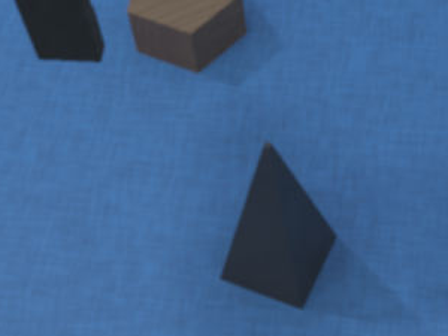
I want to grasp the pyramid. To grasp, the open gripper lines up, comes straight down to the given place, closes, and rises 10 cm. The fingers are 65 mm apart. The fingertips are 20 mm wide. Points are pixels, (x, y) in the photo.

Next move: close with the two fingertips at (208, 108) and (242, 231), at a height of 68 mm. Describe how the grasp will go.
A finger catches its edge, and pushes it aside.
